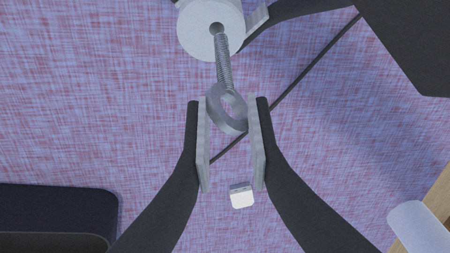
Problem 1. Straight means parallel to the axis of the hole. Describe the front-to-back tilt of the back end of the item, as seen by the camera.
Leaning away from the camera

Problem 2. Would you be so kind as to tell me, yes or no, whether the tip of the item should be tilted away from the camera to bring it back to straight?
Yes

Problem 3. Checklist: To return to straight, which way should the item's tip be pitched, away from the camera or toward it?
The tip should be pitched 10° away from the camera.

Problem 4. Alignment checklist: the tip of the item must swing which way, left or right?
right

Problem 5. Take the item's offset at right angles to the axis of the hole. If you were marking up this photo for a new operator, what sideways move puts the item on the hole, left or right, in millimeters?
Left, 1.3 mm

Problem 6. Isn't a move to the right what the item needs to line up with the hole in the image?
No

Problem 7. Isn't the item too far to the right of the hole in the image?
Yes

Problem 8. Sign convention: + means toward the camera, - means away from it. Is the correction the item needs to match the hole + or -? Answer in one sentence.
The correction is -.

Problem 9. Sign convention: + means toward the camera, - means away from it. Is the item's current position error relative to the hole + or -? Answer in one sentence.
The error is +.

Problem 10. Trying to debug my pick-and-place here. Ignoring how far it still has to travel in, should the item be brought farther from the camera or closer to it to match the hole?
Farther
